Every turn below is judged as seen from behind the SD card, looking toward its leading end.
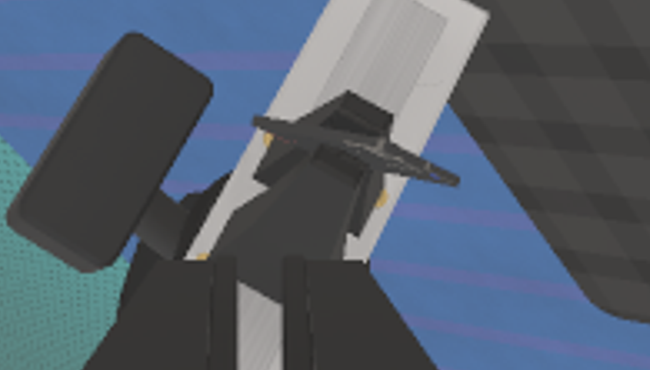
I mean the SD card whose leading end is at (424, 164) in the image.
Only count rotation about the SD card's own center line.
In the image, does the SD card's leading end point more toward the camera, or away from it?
toward

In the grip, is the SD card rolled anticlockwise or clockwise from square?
clockwise
